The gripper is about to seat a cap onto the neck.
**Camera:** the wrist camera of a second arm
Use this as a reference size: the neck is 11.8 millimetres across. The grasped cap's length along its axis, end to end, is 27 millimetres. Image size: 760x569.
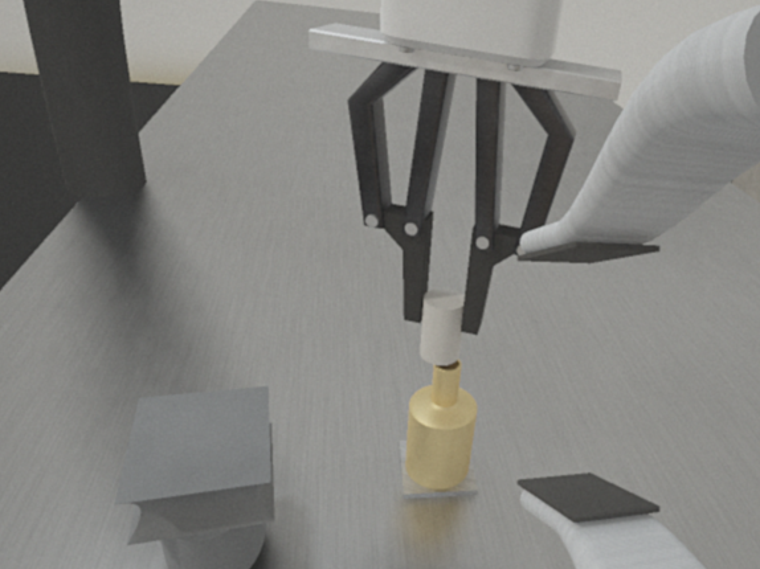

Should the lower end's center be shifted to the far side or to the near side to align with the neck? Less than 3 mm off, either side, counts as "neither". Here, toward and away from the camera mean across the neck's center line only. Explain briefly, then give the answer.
Lower end at (439, 353), neck at (448, 363)
Gap along the axis ≈ 4.0 mm
Pushed straight on, it lands at (439, 361)
Its miss has a component of 0.7 px to the far side
Scale that way ≈ 1.41 px/mm
Offset = 0.7 / 1.41 = 0.5 mm
=> neither
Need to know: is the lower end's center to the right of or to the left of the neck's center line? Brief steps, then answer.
Lower end at (439, 353), neck at (448, 363)
Gap along the axis ≈ 4.0 mm
Pushed straight on, it lands at (439, 361)
Its miss has a component of 9.1 px left
Scale that way ≈ 2.36 px/mm
Offset = 9.1 / 2.36 = 3.9 mm
=> left
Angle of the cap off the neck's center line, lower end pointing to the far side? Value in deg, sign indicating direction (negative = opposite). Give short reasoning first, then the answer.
If it were straight, the cap would be seen about 54° from end-on
It's seen about 54° from end-on
Its rear end leans 54 - 54 = 0°
=> 0
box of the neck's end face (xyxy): [434, 355, 461, 371]
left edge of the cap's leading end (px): (420, 352)
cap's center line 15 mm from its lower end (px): (442, 324)
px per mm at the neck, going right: 2.4
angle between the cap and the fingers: 0°
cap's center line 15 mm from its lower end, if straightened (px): (442, 324)
